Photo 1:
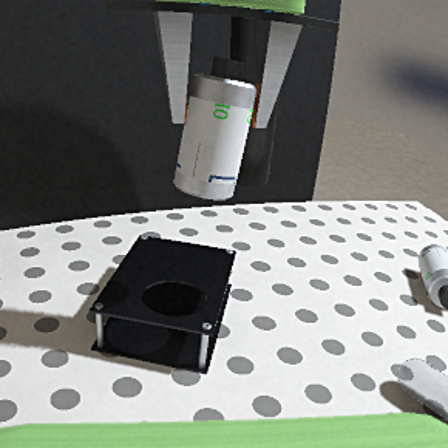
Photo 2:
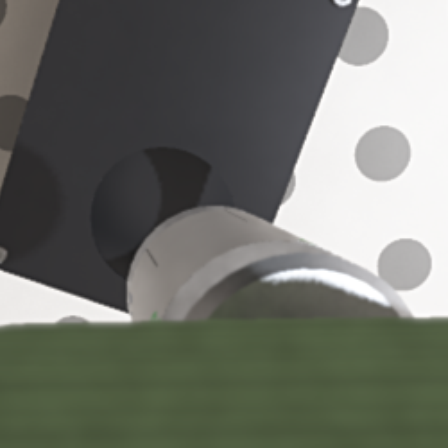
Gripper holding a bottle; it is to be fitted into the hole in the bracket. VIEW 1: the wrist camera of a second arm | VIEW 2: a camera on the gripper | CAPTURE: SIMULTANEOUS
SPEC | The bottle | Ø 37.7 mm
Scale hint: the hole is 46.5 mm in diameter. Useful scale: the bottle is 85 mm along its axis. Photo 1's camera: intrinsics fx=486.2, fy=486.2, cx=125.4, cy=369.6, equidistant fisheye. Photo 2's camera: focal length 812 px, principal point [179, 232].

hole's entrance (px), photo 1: [174, 297]
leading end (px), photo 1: [202, 191]
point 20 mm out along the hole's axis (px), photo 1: [176, 272]
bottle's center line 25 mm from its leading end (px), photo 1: [210, 153]
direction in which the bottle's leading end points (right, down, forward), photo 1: [-0.14, 0.79, 0.60]
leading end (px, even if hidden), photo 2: [211, 289]
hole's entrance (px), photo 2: [162, 219]
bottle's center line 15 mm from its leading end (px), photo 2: [223, 303]
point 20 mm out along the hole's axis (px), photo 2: [160, 232]
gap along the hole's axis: 80.6 mm
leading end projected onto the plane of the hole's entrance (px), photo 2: [205, 220]
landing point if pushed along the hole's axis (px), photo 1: [193, 297]
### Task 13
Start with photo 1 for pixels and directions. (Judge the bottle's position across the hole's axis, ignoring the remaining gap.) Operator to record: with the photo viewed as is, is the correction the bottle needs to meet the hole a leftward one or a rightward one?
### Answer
Leftward
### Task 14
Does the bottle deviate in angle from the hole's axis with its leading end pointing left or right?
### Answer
left
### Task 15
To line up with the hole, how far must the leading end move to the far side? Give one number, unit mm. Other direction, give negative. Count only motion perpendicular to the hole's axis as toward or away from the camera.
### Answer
-2.2
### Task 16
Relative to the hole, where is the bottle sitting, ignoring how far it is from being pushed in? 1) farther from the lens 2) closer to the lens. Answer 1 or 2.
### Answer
1
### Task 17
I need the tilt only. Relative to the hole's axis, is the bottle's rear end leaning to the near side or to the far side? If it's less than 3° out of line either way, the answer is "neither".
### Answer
far side
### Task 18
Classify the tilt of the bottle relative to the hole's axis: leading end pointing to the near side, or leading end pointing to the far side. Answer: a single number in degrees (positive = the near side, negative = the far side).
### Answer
6
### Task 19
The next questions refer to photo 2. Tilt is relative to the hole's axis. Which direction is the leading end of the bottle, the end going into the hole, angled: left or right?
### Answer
left
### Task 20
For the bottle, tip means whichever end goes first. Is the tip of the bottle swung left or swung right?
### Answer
It's swung left.
